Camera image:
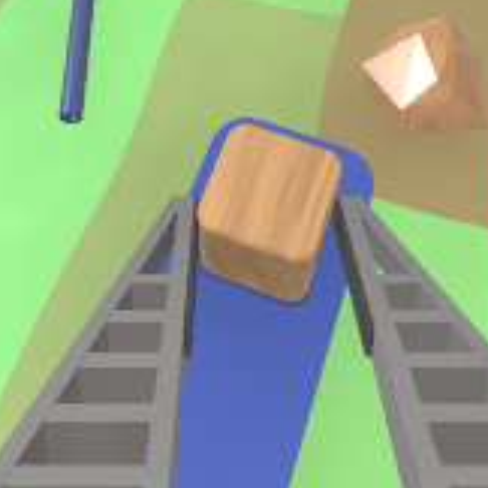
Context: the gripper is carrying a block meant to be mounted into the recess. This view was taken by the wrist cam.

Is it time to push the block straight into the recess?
Yes. It's lined up and straight, so push it straight in.
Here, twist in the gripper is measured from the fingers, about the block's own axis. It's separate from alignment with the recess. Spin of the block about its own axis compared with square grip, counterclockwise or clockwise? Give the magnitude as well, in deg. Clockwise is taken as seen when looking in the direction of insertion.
Clockwise, 20.5°
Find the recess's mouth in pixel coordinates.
[266, 238]
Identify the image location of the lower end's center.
[266, 236]
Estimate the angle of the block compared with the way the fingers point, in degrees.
51.2°
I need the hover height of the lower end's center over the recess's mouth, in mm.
0.6 mm
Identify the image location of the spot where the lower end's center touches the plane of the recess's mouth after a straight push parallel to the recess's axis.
[266, 237]
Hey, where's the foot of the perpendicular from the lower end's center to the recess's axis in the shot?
[266, 237]
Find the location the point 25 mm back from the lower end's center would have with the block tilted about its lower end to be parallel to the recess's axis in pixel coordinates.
[271, 188]
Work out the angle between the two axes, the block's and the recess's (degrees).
0.0°
